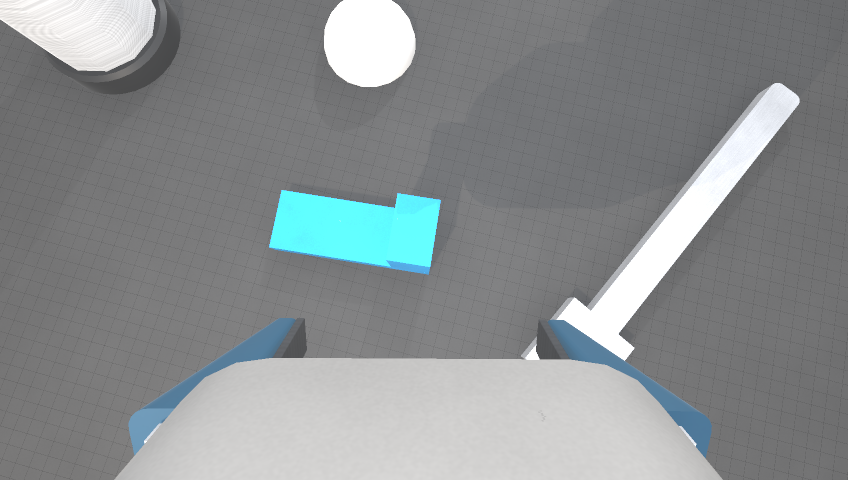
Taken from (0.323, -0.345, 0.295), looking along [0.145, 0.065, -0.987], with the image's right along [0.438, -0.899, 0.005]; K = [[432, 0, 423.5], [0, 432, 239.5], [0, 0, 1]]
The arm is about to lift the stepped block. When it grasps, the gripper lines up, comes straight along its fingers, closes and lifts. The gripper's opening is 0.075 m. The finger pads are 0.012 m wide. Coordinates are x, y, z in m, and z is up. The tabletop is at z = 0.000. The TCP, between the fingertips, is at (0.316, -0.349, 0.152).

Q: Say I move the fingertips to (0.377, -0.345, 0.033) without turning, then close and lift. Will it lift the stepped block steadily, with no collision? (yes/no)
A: no

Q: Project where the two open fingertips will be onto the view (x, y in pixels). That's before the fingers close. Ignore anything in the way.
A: (398, 228) and (520, 229)

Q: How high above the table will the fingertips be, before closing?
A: 0.033 m

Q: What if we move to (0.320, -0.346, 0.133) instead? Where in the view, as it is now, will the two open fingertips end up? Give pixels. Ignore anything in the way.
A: (319, 317) and (521, 318)
